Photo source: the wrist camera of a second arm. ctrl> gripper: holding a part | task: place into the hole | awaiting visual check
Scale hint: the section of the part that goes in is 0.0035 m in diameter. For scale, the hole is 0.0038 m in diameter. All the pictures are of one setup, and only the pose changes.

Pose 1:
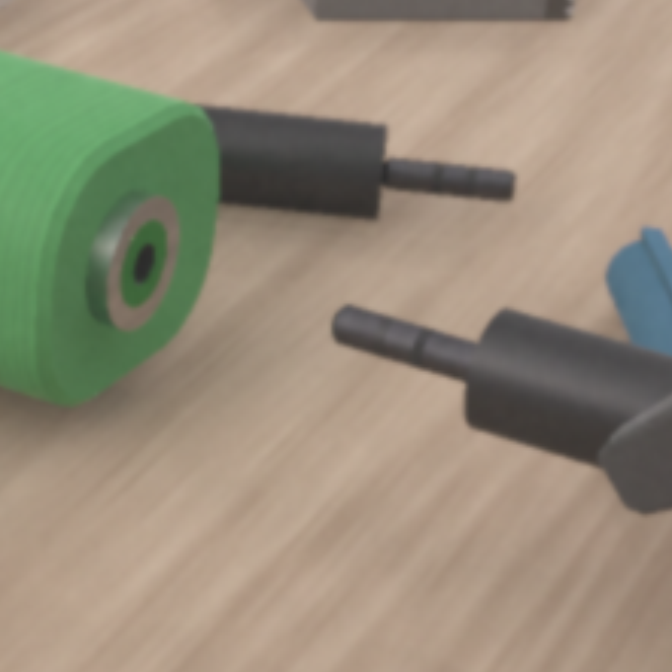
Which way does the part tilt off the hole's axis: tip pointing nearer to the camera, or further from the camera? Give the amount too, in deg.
0 degrees
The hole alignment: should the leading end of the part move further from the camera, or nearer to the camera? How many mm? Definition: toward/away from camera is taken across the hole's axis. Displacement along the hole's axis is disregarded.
0 mm
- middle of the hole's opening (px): (143, 263)

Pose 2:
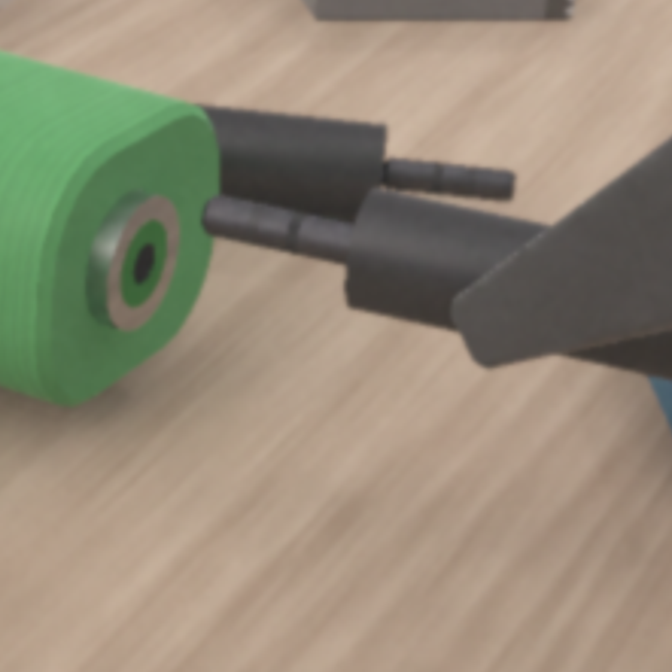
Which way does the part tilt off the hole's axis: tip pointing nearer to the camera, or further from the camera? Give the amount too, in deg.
nearer, 8 degrees
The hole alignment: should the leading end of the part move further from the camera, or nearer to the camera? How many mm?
further, 3 mm
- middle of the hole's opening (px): (143, 263)

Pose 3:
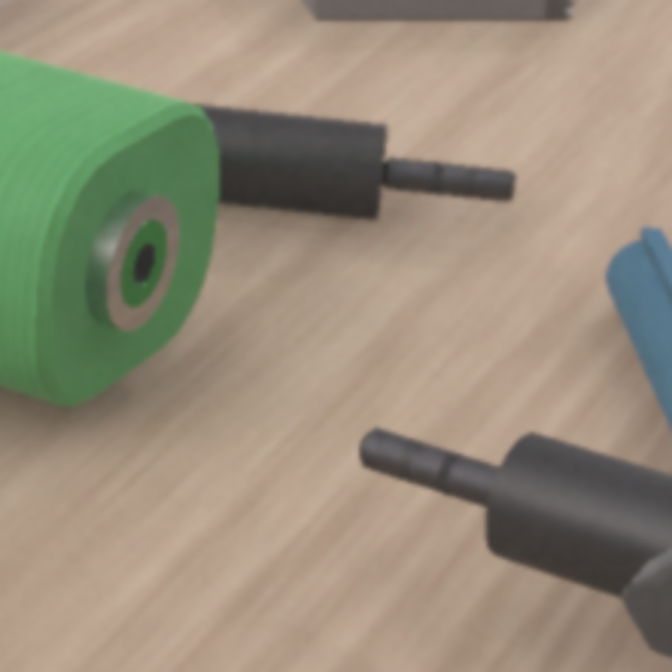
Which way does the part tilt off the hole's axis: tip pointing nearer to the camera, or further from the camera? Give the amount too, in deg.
further, 6 degrees
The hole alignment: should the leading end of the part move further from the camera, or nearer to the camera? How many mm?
further, 3 mm
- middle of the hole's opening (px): (143, 263)

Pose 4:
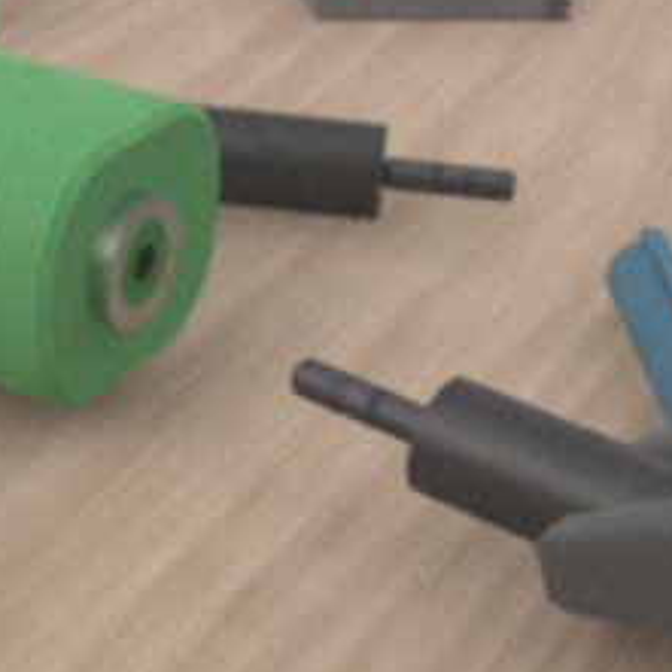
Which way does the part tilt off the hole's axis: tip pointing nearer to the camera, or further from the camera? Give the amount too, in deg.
further, 4 degrees
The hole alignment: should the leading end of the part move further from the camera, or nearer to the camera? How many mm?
nearer, 2 mm
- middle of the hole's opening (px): (143, 263)

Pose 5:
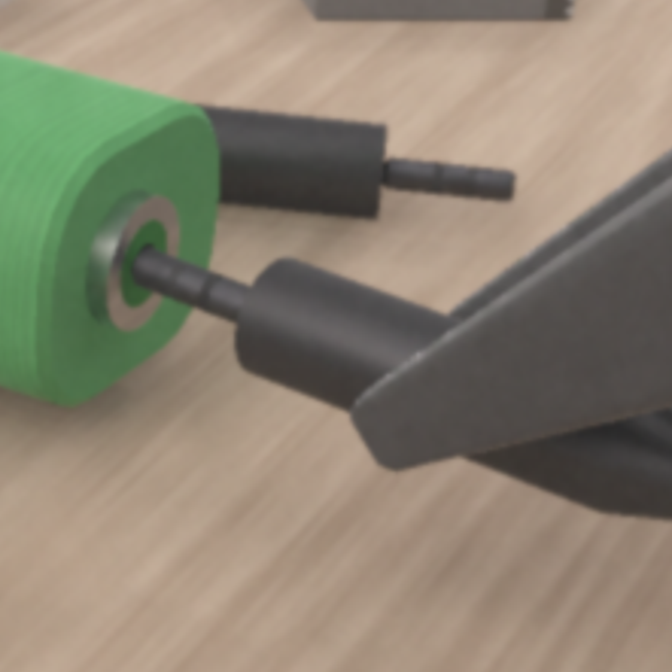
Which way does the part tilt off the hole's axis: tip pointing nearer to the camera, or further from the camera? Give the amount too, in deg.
further, 7 degrees
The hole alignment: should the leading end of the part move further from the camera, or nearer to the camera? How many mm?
further, 1 mm
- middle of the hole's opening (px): (143, 263)

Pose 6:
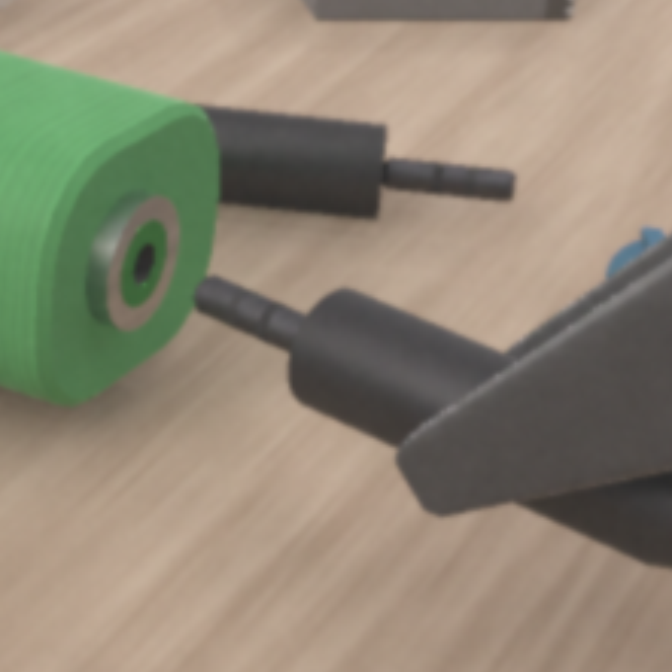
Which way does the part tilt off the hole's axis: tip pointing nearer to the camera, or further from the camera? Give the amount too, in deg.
further, 13 degrees
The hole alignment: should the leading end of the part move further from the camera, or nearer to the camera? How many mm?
further, 4 mm
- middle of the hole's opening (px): (143, 263)

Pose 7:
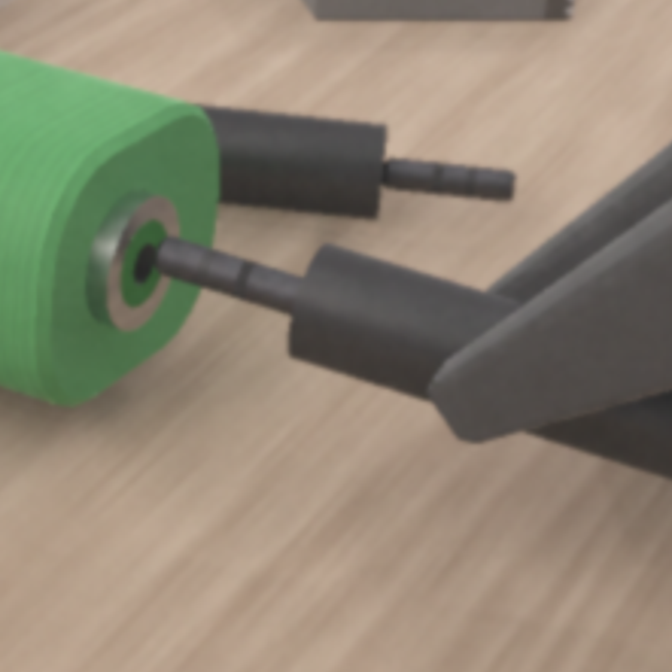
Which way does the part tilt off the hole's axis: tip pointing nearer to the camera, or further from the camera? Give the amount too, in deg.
nearer, 9 degrees
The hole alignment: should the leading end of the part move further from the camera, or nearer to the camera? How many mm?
further, 1 mm
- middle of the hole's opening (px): (143, 263)

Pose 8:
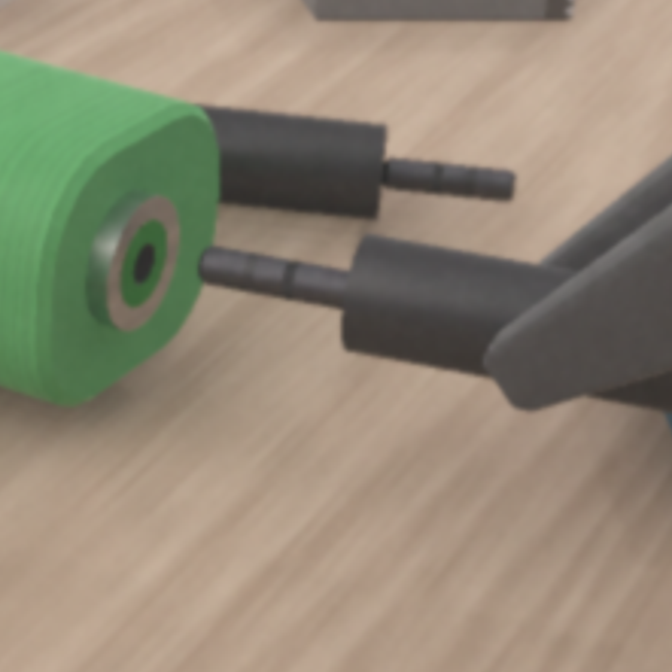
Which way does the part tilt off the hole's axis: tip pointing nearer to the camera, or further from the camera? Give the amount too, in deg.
nearer, 9 degrees
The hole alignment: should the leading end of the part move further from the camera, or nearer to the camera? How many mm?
nearer, 2 mm
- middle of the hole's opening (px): (143, 263)
